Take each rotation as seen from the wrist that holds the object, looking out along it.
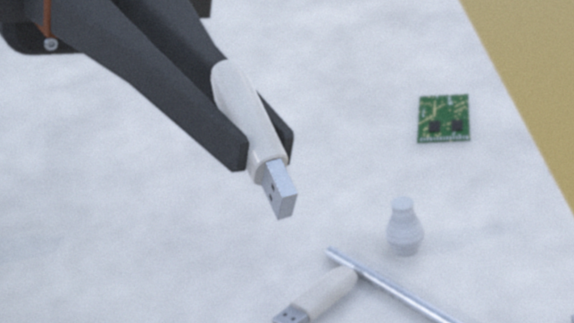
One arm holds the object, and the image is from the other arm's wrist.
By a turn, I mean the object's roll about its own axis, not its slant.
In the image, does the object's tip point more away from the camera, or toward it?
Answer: toward
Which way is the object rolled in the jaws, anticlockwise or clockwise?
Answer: clockwise
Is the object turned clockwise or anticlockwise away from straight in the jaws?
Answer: clockwise
